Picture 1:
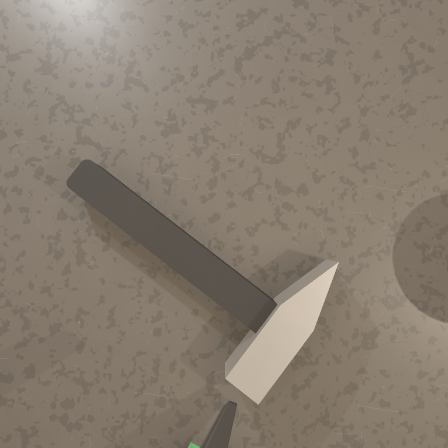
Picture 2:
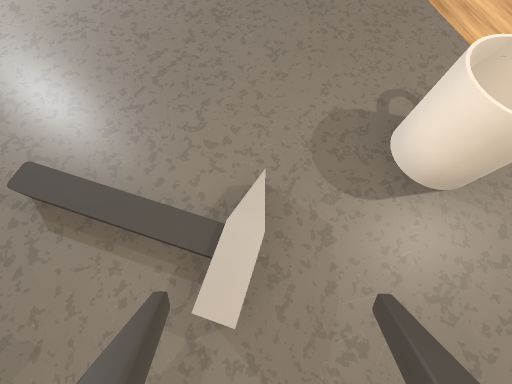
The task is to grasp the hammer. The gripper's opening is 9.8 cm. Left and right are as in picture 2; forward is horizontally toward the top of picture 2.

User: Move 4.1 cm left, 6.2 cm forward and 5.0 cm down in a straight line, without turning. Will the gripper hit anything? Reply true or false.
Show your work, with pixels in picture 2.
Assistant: Path of the gripper's tip: [272, 300] to [211, 208]
Height above the table: 9.0 cm to 3.9 cm
Nothing is in the way.
Answer: false
